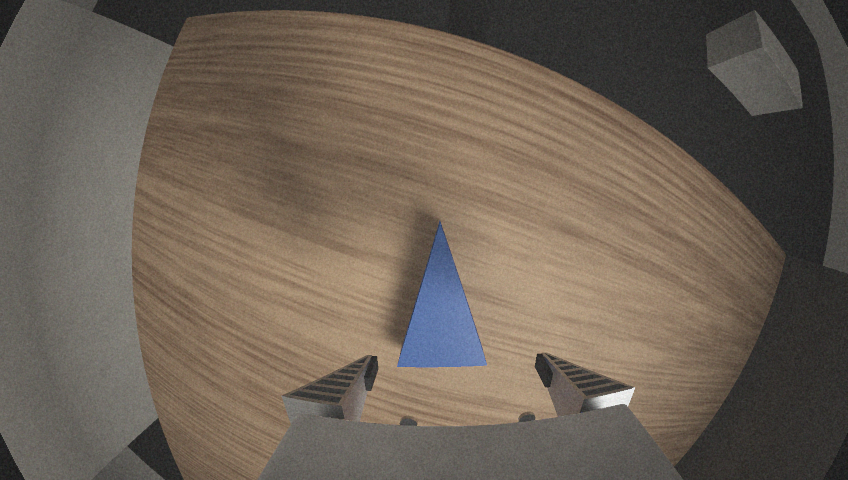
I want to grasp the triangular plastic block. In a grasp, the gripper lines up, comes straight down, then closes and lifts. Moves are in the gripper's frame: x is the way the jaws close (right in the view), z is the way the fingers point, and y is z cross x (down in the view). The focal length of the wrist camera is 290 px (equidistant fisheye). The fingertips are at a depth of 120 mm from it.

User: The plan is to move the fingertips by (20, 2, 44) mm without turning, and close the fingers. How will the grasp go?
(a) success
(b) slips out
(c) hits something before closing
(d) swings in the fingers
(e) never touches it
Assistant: e
